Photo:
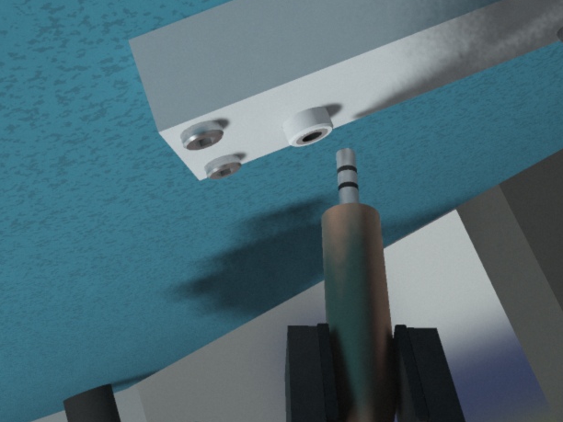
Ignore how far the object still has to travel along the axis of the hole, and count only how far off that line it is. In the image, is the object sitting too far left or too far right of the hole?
Right
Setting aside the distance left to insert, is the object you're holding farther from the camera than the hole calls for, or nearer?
Farther
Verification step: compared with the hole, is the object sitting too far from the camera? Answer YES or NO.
YES
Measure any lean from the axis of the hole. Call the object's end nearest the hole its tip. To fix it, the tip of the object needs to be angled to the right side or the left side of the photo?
It needs to be angled to the left side.
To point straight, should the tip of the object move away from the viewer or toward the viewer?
toward
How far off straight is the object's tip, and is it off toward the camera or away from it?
22°, away from the camera
